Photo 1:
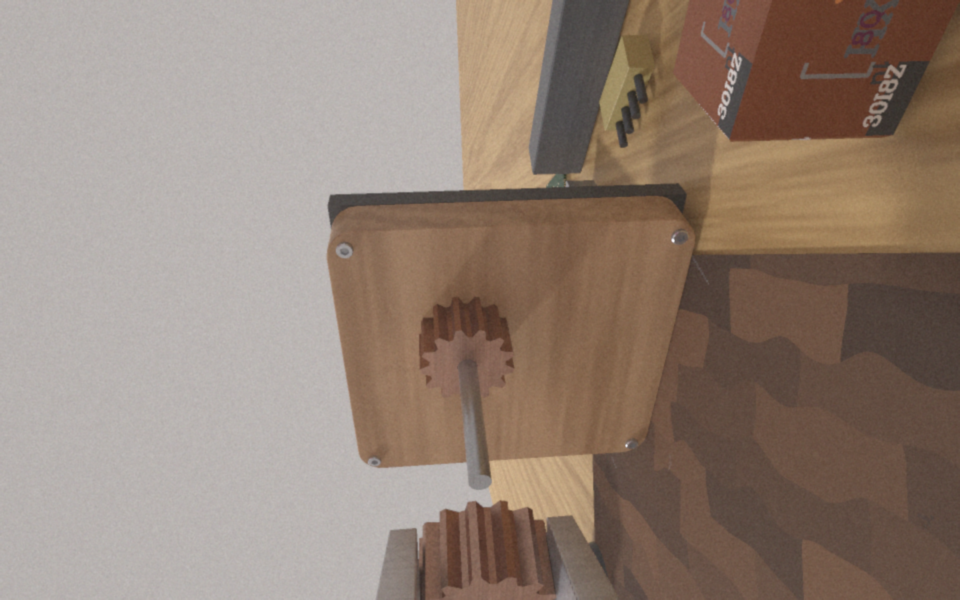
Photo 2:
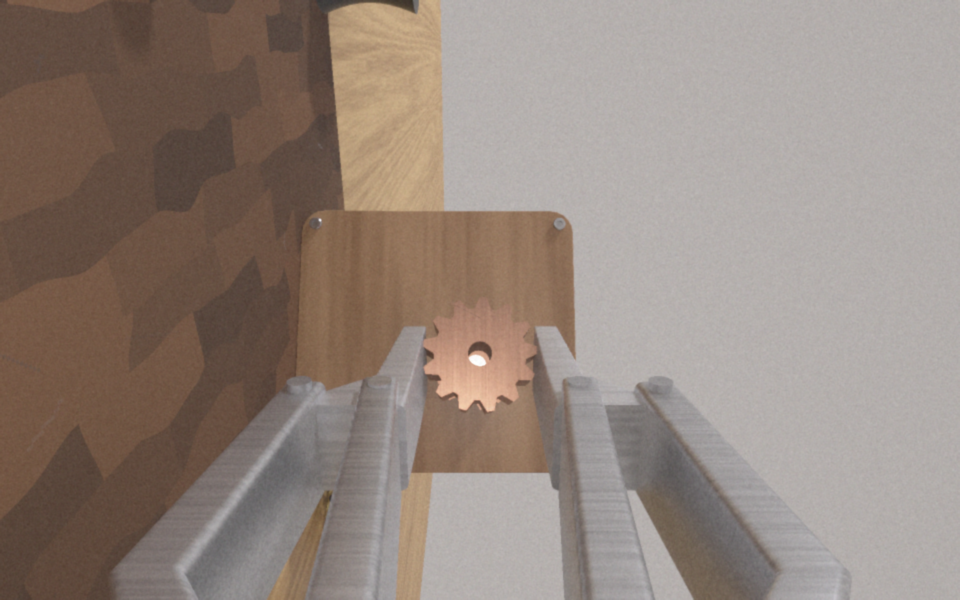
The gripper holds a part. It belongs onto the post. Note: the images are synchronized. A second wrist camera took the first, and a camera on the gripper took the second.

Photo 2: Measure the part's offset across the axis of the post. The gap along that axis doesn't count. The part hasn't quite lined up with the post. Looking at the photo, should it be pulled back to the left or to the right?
It should be pulled back to the left.

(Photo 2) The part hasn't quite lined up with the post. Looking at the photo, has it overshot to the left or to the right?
It has overshot to the right.

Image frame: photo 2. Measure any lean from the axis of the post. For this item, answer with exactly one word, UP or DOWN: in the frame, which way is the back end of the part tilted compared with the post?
UP

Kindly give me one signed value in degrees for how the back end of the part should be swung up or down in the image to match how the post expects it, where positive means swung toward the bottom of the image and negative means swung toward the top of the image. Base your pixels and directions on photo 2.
+4°
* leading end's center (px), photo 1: (482, 534)
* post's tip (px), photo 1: (480, 482)
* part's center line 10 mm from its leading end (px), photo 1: (486, 579)
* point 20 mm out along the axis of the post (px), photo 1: (488, 560)
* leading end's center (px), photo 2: (478, 361)
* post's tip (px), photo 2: (475, 365)
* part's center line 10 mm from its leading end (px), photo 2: (479, 356)
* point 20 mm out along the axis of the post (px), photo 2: (475, 361)
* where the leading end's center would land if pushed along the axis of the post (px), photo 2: (478, 363)
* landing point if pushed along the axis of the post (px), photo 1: (477, 483)

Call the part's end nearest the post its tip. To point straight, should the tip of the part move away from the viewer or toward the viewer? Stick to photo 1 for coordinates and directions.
away

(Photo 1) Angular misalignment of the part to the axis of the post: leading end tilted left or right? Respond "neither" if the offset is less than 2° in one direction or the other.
neither
